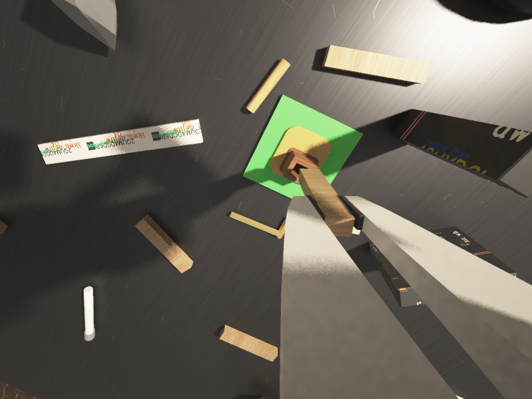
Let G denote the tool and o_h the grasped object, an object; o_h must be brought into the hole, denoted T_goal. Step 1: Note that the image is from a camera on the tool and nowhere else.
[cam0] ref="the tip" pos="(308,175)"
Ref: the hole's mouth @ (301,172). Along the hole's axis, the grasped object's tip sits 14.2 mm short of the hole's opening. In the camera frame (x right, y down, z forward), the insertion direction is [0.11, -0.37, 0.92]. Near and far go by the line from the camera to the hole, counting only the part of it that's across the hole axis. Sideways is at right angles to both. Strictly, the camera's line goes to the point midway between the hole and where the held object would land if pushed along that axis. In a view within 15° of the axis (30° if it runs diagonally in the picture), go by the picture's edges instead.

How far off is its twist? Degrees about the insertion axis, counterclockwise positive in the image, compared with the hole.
+24.2

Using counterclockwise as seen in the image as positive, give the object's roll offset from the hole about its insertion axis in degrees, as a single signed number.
24.2
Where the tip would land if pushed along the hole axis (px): (305,168)
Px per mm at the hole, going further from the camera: 1.3
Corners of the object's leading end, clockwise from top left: (299,168), (319,168), (317,181), (298,181)
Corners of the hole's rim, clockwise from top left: (296,163), (313,170), (306,182), (290,174)

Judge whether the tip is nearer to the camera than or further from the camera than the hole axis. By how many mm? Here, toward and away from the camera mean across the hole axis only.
2 mm nearer

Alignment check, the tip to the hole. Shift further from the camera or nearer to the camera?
Further
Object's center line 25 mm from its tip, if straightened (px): (315,190)
